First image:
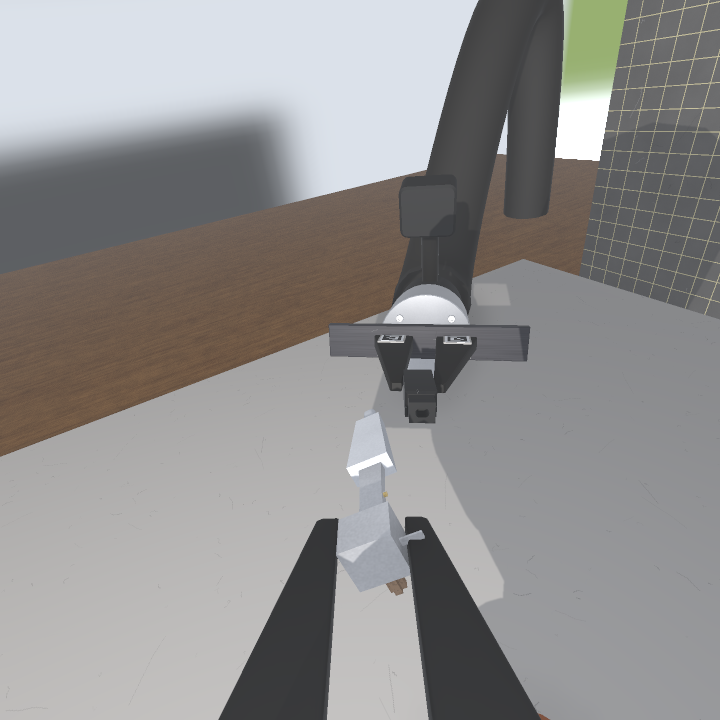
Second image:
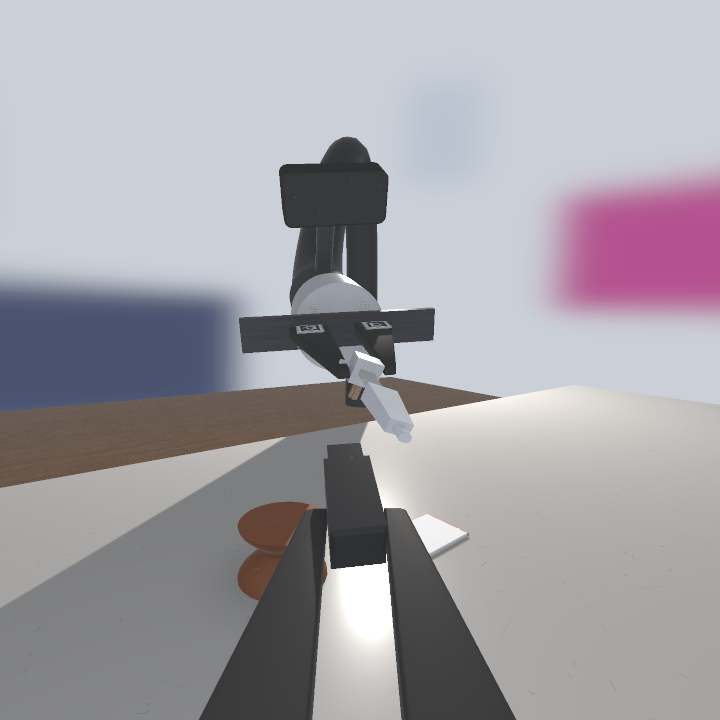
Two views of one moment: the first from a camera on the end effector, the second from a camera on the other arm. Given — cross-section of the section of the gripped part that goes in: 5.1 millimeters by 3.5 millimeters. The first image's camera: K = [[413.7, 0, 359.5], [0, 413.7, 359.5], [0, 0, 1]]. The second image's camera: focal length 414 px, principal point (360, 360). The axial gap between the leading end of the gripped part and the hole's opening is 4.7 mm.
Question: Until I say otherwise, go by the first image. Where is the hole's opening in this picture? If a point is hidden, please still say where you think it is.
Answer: (422, 413)
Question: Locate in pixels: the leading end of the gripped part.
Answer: (369, 413)
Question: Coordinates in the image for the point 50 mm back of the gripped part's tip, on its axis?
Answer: (372, 495)
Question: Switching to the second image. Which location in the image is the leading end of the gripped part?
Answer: (405, 438)
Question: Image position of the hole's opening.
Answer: (344, 455)
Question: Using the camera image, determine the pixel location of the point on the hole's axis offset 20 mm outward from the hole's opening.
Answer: (339, 424)
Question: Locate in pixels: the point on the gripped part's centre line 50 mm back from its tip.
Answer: (372, 384)
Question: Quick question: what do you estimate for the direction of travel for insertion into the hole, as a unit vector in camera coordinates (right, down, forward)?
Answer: [0.13, 0.38, -0.92]
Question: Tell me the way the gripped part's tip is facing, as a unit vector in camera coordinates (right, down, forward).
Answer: [0.19, 0.31, -0.93]
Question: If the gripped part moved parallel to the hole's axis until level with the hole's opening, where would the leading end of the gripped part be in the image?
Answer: (408, 446)
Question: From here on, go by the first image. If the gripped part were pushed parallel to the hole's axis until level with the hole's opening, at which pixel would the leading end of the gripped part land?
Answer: (370, 408)
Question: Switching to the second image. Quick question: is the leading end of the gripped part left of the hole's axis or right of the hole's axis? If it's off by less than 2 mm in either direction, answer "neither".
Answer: right
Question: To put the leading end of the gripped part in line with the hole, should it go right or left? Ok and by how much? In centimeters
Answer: left, 2.1 cm
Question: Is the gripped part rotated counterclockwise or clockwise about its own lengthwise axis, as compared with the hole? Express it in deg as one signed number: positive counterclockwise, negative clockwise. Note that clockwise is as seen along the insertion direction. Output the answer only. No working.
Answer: +24
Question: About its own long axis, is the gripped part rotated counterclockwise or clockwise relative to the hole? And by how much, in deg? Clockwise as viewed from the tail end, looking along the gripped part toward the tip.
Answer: counterclockwise, 24 deg
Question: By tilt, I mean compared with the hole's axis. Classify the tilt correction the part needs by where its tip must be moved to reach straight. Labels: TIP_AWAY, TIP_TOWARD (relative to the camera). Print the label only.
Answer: TIP_AWAY
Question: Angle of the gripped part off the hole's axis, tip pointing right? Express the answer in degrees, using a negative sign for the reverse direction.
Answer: +5
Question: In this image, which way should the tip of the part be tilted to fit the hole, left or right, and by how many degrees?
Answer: Left, 5 degrees
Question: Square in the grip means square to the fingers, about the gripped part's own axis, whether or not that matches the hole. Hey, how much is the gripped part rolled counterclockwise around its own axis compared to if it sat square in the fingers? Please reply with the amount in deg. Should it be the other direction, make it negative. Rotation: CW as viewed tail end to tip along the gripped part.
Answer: +24
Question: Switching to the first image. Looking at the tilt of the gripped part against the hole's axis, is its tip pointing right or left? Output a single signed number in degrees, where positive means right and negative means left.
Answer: -4
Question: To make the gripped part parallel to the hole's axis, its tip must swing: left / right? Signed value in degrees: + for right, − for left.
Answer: +4
